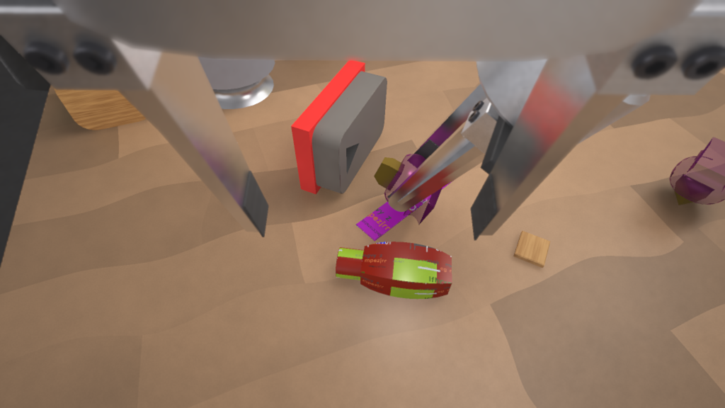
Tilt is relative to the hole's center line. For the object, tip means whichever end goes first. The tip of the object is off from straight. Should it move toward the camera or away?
away
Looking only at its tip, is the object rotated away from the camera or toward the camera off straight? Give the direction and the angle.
Toward the camera, 14°
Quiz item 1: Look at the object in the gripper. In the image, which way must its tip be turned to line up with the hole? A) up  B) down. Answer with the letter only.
B
